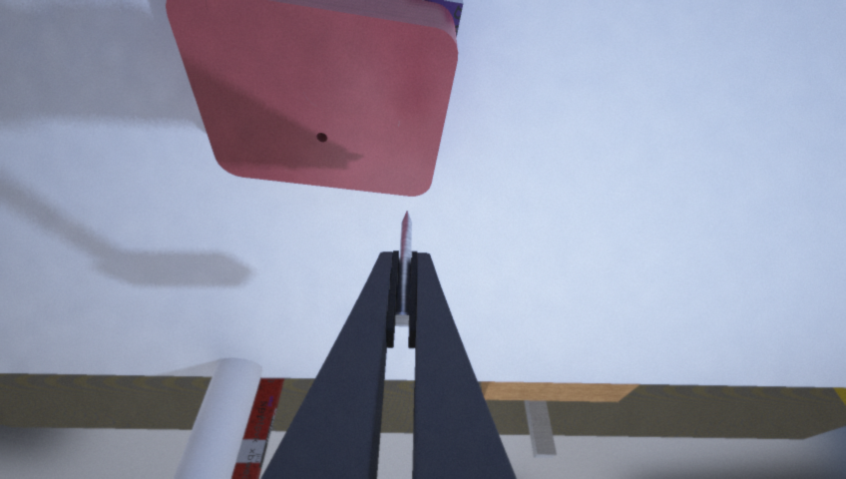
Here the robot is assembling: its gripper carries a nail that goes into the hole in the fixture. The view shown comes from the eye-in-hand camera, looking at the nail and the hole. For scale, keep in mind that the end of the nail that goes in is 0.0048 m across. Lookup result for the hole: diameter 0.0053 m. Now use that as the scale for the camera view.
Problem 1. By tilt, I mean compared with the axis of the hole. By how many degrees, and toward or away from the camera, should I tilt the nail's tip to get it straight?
4.9 degrees, away from the camera.

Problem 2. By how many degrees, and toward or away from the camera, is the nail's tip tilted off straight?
4.9 degrees, toward the camera.

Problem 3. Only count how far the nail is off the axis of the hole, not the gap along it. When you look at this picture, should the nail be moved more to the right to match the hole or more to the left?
left

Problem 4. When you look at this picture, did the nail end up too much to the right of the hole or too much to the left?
right

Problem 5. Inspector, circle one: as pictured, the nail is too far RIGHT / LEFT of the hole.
Right

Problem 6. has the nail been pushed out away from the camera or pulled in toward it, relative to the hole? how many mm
pushed out away from the camera, 1.3 mm

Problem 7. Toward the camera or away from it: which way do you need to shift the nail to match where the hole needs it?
Toward
